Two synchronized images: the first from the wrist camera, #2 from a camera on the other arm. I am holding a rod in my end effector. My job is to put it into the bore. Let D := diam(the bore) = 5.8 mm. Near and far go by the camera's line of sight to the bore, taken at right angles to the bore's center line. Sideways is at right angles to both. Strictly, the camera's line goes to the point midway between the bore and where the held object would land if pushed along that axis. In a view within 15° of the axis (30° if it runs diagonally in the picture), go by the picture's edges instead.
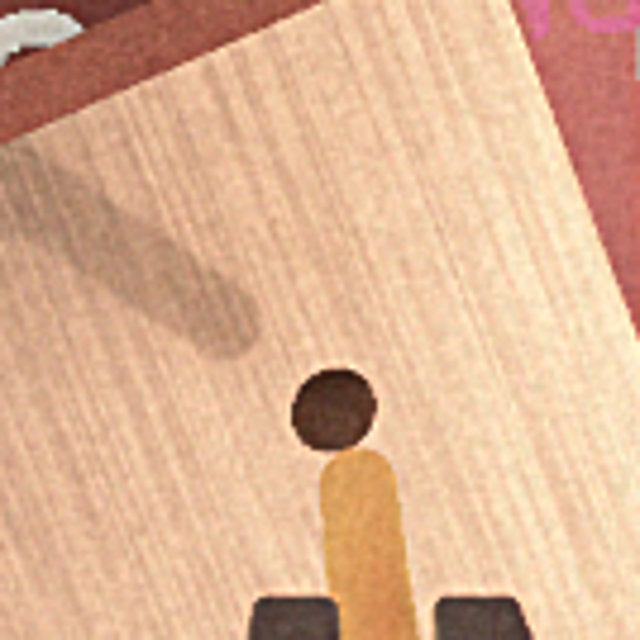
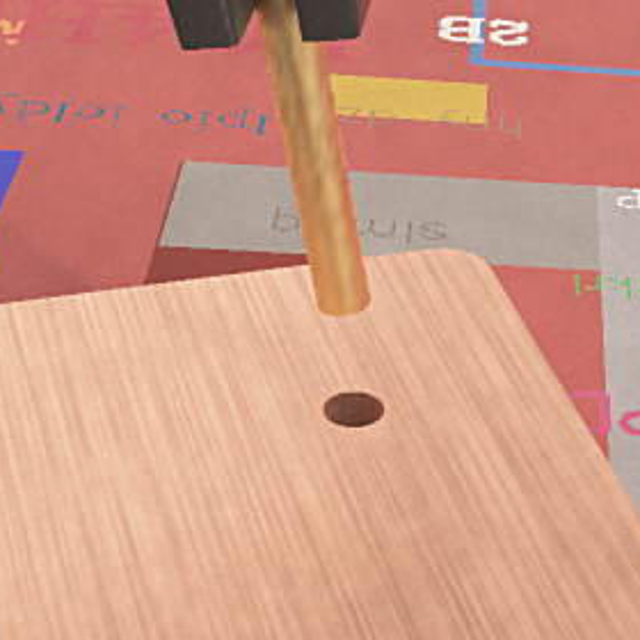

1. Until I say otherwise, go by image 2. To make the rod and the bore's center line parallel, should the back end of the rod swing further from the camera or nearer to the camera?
Nearer
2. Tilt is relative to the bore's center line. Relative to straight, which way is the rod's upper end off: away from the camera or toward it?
Its upper end is off away from the camera.
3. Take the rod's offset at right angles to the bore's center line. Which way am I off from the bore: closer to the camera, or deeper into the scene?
Deeper into the scene.
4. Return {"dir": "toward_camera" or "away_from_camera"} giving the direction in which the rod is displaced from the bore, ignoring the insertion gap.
{"dir": "away_from_camera"}
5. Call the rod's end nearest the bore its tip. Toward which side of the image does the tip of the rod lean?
Right
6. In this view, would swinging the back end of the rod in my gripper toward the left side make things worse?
Yes
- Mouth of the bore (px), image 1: [333, 410]
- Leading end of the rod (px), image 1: [358, 486]
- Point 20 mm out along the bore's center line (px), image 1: [399, 583]
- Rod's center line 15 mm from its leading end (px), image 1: [372, 616]
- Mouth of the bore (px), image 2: [353, 409]
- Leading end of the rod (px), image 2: [344, 303]
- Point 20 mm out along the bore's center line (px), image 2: [346, 217]
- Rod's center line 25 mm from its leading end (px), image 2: [289, 22]
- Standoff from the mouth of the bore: 11.0 mm
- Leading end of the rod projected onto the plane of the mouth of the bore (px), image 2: [348, 403]
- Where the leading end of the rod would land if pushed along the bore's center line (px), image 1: [324, 398]
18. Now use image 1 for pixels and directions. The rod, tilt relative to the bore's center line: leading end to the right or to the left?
Right
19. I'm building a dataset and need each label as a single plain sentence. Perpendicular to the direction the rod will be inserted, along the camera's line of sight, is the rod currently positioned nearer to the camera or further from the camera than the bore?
It is positioned nearer to the camera.
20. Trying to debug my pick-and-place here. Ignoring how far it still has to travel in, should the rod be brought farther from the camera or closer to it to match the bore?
Farther
